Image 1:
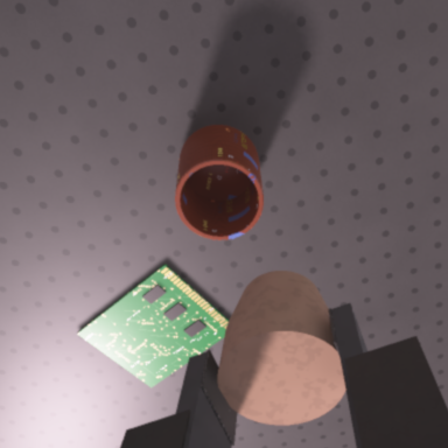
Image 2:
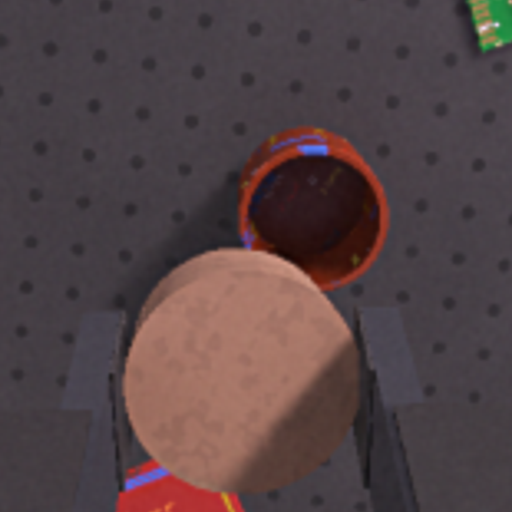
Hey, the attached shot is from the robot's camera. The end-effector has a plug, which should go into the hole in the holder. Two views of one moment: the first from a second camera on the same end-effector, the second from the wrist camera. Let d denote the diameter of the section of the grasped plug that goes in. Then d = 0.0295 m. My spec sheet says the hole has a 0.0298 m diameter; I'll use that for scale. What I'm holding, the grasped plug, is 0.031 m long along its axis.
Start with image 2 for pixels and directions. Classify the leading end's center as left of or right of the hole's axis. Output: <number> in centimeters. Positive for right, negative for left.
-1.83

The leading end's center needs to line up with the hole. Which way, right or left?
Right

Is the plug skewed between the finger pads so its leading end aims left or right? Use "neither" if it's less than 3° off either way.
Left
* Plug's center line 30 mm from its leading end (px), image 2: [243, 384]
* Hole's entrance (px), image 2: [313, 220]
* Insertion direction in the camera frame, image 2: [0.00, -0.29, 0.96]
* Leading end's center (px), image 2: [229, 317]
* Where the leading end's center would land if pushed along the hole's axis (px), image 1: [264, 184]
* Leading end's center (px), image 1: [281, 303]

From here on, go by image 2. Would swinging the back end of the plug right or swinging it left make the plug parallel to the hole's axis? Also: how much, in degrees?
Left, 4°

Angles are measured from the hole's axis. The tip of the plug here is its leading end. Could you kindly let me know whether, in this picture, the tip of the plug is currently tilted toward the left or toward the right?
The tip is tilted toward the left.
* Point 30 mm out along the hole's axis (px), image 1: [220, 243]
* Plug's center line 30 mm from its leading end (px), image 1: [282, 379]
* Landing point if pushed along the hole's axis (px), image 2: [231, 223]
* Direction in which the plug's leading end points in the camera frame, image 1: [-0.01, -0.65, 0.76]
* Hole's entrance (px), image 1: [219, 202]
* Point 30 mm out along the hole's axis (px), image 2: [323, 250]

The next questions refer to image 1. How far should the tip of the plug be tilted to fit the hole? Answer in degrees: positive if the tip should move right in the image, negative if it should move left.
-4°

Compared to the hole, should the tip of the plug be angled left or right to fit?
Left.
